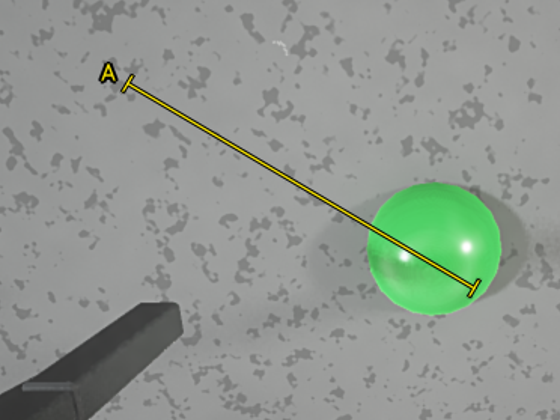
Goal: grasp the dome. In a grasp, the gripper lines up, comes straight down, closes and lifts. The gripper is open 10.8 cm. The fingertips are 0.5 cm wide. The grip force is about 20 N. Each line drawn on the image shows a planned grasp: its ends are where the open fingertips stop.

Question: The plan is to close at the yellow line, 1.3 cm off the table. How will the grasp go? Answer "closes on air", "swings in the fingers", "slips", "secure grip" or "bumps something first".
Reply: bumps something first
